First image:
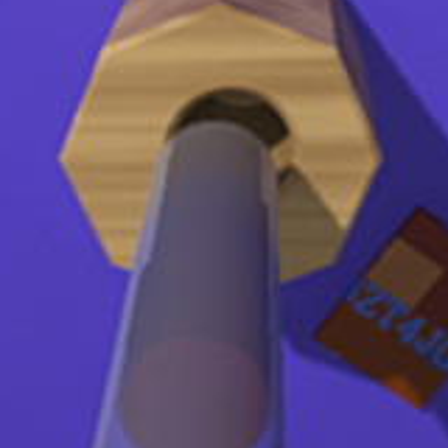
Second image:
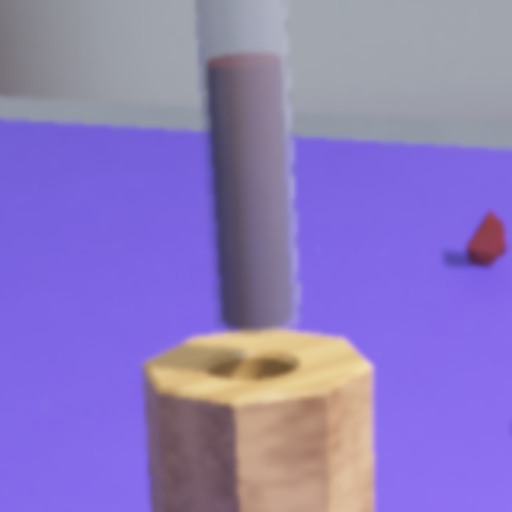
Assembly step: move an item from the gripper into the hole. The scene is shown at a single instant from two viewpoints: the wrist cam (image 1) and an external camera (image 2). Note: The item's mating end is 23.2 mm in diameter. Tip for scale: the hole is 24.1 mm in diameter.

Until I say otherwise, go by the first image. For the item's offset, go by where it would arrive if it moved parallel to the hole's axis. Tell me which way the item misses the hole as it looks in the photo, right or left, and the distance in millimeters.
Left, 3 millimeters
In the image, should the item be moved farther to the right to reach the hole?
Yes
